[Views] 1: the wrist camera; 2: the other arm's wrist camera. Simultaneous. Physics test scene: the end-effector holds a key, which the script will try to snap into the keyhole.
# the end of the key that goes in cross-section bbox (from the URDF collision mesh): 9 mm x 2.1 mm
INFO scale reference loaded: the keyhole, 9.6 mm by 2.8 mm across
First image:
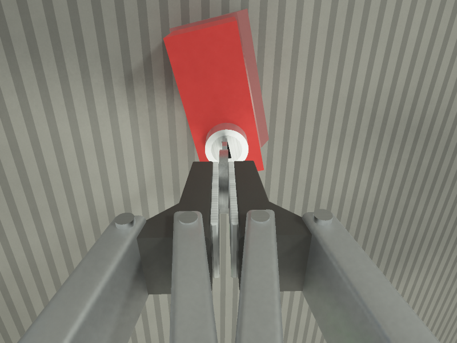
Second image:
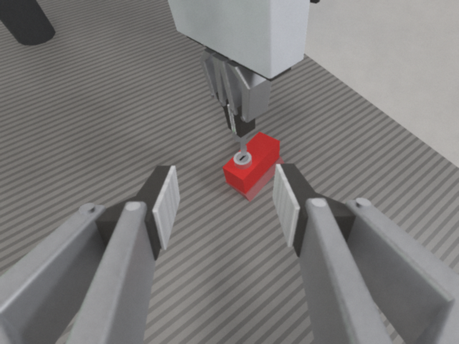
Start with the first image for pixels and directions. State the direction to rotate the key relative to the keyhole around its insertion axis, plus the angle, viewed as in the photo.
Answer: counterclockwise, 12°
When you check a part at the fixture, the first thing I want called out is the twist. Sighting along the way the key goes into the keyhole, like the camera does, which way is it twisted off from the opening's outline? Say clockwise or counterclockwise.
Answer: clockwise
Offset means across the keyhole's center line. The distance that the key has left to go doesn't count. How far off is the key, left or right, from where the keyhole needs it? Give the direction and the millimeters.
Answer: 1 mm left
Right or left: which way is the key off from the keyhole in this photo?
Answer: It's off to the left.
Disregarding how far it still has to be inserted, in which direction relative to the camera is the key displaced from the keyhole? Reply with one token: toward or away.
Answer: toward
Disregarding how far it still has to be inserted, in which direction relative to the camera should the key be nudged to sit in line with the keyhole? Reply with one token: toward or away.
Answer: away
